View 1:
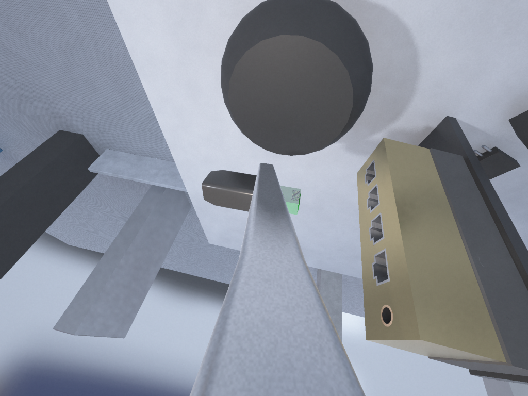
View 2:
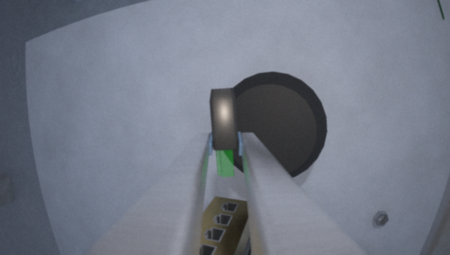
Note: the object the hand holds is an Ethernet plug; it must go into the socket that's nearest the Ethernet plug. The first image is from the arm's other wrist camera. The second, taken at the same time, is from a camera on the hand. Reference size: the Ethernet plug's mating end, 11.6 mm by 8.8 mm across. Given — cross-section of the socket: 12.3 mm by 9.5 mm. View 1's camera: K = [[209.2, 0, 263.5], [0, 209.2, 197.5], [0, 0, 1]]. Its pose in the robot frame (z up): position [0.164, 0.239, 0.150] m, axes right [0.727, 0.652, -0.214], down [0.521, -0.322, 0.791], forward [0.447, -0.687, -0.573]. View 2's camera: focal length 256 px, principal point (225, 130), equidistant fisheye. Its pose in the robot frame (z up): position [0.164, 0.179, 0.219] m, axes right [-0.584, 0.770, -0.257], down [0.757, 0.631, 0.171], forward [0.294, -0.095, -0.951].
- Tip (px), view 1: (299, 201)
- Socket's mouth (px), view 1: (377, 228)
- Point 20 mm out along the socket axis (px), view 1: (337, 218)
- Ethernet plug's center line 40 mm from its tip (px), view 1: (219, 187)
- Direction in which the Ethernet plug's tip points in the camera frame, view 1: [0.98, 0.18, -0.11]
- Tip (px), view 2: (227, 173)
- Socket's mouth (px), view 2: (215, 234)
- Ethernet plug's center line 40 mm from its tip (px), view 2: (222, 99)
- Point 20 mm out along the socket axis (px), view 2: (216, 206)
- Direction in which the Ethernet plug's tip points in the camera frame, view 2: [0.07, 0.98, 0.16]
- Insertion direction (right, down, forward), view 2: [-0.05, 0.98, 0.19]
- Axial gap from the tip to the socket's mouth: 41.0 mm
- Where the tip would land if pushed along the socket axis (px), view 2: (224, 235)
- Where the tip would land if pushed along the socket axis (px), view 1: (383, 223)
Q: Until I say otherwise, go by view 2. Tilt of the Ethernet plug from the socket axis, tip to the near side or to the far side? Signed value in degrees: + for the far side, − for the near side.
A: -1
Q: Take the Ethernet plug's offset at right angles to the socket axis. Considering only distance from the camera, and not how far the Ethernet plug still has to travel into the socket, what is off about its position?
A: It is too close to the camera
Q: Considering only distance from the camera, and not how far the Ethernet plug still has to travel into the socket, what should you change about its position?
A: Move it farther from the camera
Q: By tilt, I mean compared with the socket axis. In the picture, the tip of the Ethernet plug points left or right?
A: right
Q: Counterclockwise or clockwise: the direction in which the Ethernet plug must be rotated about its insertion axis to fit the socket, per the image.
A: clockwise
